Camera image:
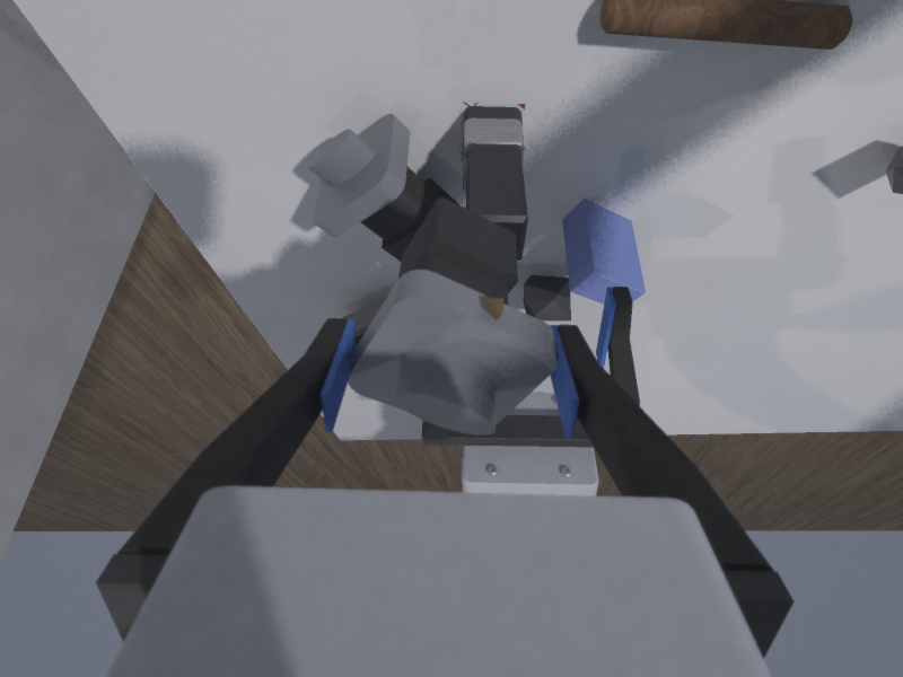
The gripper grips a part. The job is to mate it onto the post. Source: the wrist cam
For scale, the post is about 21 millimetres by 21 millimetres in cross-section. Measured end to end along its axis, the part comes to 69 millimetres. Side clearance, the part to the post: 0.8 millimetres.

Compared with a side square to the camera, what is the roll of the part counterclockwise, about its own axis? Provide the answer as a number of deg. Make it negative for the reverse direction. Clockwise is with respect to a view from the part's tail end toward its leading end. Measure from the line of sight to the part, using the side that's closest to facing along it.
-26

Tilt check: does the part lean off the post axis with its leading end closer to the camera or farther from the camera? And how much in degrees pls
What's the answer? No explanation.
farther, 4°

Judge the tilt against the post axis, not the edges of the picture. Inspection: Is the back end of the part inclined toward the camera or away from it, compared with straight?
The back end is inclined 4° toward the camera.

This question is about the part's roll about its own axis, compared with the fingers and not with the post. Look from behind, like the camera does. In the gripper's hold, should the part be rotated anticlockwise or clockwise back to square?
It should be rotated anticlockwise by 28 degrees.

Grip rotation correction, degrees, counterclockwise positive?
+28°

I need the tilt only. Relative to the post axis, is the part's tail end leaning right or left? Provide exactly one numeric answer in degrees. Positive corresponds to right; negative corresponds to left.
-1

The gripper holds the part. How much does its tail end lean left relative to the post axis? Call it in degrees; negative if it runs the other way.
1

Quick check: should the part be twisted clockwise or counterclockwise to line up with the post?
counterclockwise

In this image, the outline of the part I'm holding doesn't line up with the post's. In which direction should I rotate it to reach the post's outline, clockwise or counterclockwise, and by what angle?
Counterclockwise, 27°.

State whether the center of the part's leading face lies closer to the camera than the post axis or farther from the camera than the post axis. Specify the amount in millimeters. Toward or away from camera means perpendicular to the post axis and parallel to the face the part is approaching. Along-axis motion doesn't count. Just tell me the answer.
closer, 8 mm

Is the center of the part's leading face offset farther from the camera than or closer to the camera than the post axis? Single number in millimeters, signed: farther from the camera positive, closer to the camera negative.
-8

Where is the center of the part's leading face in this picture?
(457, 247)

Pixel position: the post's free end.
(496, 241)

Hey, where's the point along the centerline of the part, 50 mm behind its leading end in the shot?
(450, 358)

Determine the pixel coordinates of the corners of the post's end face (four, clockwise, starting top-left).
(472, 221), (523, 222), (518, 260), (470, 259)

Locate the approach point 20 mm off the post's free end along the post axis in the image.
(497, 281)

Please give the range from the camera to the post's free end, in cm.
20.4 cm

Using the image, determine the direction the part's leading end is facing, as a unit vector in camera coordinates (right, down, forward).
[0.05, -0.72, 0.69]

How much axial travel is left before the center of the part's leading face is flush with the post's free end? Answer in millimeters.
12 mm

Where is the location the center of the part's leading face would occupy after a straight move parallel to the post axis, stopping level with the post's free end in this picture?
(458, 224)

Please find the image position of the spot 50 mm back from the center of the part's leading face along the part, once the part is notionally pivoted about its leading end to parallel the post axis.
(455, 366)
